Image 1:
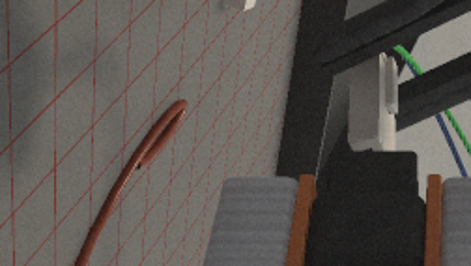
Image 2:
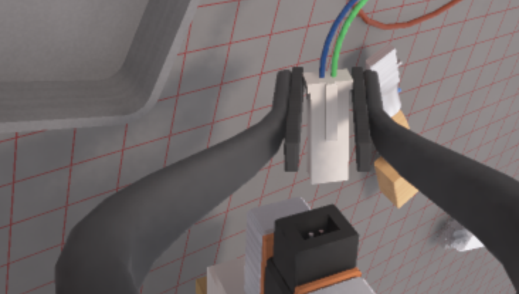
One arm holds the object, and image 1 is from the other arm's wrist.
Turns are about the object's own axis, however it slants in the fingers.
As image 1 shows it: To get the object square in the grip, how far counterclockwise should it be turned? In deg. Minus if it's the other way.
+12
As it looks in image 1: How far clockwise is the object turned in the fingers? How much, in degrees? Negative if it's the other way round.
+12
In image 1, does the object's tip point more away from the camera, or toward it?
Toward
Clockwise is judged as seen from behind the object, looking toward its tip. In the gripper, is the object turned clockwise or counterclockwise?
Counterclockwise
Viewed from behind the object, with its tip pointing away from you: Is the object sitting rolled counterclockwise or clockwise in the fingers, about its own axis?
Counterclockwise
